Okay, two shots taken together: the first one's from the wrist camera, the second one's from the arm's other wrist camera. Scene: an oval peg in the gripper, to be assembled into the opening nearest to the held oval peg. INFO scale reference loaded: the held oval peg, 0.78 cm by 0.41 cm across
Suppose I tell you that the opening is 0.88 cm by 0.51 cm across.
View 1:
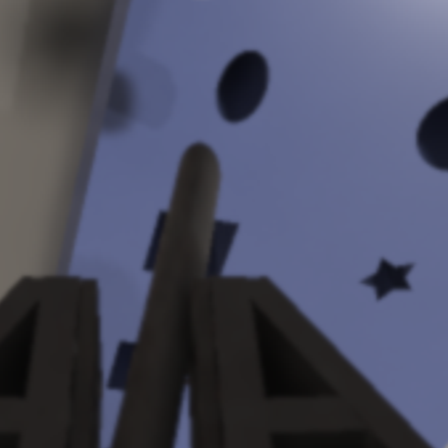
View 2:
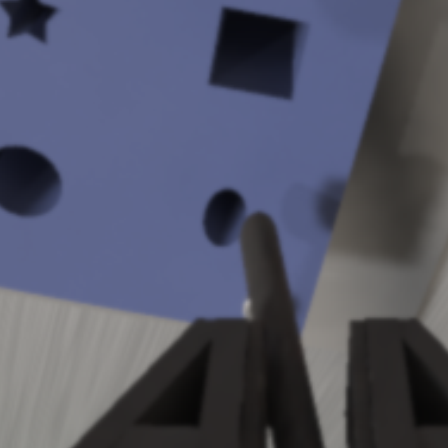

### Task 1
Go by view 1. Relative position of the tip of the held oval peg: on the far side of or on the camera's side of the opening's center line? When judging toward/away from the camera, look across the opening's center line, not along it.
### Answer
Far side
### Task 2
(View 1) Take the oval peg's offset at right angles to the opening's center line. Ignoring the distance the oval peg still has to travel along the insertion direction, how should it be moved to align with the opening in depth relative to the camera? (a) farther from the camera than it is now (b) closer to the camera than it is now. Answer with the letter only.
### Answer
b
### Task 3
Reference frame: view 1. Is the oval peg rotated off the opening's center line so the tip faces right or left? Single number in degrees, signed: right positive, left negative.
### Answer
9
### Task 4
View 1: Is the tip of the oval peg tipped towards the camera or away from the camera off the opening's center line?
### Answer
Away
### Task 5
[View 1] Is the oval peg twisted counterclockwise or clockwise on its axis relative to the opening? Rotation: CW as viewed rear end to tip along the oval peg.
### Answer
Counterclockwise
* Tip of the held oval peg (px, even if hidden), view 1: (199, 174)
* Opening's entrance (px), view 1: (242, 87)
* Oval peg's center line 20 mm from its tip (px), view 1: (170, 318)
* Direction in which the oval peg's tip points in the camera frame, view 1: [0.16, -0.54, 0.83]
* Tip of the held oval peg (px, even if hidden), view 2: (258, 238)
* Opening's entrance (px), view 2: (224, 218)
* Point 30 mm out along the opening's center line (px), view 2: (198, 409)
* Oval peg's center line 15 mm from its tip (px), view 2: (277, 338)
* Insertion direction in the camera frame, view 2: [0.00, -0.58, 0.82]
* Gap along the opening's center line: 9.4 mm
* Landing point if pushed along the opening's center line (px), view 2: (262, 189)
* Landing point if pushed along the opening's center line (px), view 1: (195, 121)
